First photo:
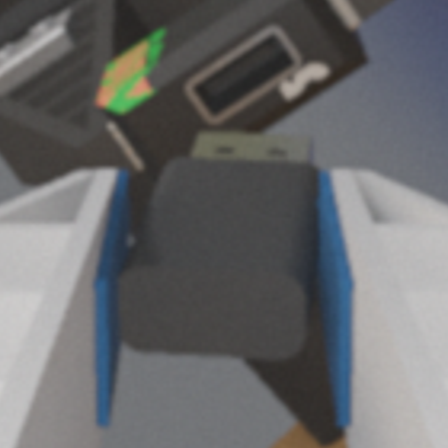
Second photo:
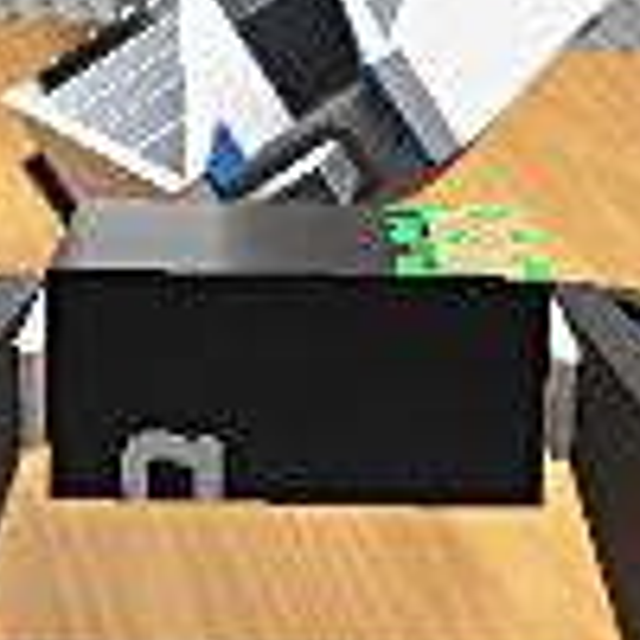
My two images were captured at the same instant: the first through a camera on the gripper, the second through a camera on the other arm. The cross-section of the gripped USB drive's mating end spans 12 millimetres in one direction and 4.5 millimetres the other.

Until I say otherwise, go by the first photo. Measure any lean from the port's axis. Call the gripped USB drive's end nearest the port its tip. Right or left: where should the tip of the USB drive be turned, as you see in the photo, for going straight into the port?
left
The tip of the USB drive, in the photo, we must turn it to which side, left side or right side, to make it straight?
left
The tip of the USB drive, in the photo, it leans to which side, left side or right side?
right
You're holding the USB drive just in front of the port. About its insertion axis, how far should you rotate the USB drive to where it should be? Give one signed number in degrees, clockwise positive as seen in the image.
-34.4°
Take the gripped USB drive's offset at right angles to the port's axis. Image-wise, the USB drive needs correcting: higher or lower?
Higher
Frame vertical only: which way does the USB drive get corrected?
Toward the top
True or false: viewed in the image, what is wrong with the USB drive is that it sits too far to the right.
True
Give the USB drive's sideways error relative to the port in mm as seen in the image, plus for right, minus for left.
+1.0 mm
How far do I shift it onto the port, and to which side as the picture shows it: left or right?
1.0 mm to the left
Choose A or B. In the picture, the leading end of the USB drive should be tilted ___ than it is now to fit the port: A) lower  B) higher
A
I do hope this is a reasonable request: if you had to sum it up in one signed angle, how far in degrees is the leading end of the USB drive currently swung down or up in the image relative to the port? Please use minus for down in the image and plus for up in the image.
+4.4°
